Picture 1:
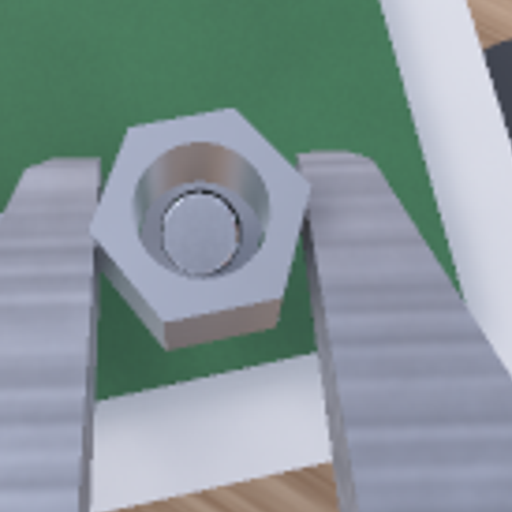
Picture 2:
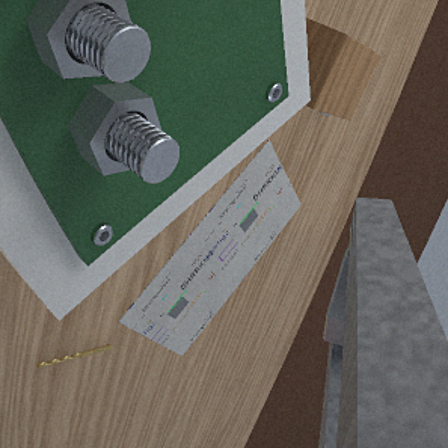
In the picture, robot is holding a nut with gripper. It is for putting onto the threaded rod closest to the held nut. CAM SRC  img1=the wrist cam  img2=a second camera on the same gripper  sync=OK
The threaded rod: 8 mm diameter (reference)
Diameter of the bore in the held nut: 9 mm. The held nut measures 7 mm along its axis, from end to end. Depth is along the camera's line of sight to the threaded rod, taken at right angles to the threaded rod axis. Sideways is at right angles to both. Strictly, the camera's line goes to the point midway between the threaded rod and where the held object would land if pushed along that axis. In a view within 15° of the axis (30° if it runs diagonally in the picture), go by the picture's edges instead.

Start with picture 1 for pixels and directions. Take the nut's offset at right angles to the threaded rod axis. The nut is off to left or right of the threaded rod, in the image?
Right

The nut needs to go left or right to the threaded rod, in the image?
Left

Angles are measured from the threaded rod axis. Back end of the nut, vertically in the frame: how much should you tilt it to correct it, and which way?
21°, down

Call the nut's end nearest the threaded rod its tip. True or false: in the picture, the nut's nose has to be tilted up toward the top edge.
True
